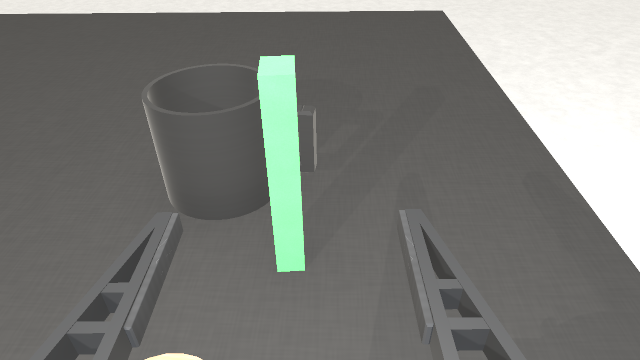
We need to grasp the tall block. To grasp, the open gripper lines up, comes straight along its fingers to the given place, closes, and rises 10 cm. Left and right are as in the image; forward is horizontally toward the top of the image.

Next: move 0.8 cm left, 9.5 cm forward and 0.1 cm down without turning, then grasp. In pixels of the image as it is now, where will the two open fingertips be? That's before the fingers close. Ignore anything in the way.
(217, 90) and (350, 88)

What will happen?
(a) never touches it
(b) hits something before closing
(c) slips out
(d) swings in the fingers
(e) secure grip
e

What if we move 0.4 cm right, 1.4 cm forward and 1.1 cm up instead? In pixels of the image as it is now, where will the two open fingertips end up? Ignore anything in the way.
(199, 161) and (407, 158)

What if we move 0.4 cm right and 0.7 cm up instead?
(192, 200) and (415, 197)

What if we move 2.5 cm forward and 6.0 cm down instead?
(225, 292) and (376, 290)

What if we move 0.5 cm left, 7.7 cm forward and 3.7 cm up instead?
(202, 16) and (364, 13)

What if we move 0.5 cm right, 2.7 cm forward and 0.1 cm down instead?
(216, 170) and (399, 168)

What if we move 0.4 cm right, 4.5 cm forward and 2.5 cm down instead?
(231, 195) and (385, 193)

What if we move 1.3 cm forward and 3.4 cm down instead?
(209, 268) and (383, 266)

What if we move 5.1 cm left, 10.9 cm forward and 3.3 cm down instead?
(152, 136) and (267, 135)
